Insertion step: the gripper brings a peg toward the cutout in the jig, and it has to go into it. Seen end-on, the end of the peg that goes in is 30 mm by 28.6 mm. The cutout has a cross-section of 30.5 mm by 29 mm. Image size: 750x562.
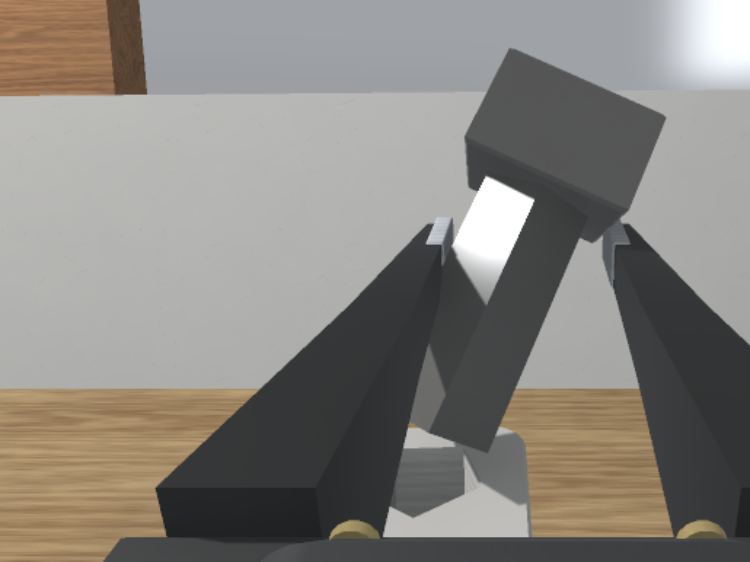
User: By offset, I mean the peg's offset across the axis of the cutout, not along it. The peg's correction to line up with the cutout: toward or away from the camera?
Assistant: Toward
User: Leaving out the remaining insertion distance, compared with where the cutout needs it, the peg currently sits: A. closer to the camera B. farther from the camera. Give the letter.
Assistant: B
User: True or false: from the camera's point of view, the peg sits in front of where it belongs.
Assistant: False
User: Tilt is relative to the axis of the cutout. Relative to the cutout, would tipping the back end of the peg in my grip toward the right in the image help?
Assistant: No
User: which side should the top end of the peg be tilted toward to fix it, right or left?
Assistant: left
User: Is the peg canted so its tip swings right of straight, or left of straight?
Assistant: Left
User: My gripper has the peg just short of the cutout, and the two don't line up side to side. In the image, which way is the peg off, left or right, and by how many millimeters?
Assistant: Right, 3.0 mm
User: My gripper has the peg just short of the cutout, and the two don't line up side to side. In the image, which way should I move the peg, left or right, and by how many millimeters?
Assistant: Left, 3.0 mm
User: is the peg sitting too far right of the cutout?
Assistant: yes
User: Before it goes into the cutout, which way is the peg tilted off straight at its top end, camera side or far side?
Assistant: Far side
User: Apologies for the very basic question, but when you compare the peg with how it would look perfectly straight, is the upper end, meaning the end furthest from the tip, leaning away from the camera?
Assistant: Yes
